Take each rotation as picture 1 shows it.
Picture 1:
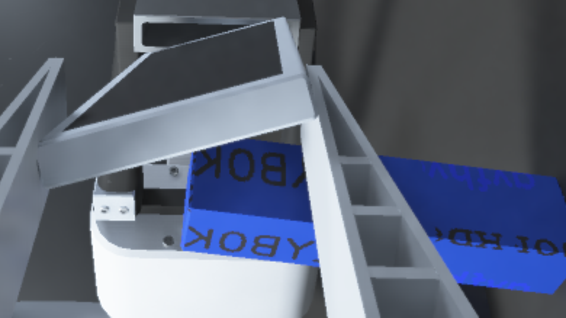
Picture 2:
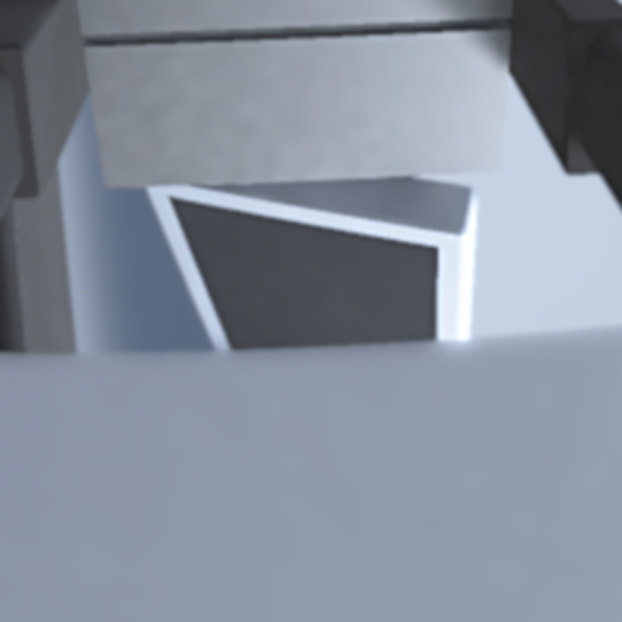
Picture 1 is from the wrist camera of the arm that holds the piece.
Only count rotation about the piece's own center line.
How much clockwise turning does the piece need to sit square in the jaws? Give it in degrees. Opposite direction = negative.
17

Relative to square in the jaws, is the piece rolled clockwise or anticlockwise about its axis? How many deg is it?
anticlockwise, 17 degrees

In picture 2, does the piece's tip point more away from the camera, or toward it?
toward
